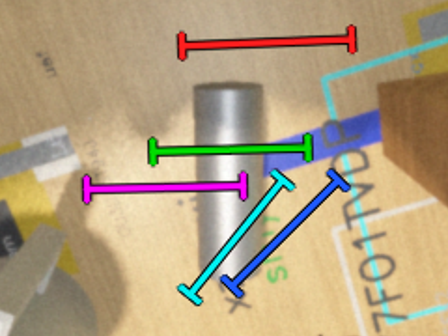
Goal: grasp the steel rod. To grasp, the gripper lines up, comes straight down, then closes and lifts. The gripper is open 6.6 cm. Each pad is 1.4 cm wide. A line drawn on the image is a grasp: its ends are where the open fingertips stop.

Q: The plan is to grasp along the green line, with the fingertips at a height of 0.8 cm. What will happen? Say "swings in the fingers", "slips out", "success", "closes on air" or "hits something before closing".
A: success
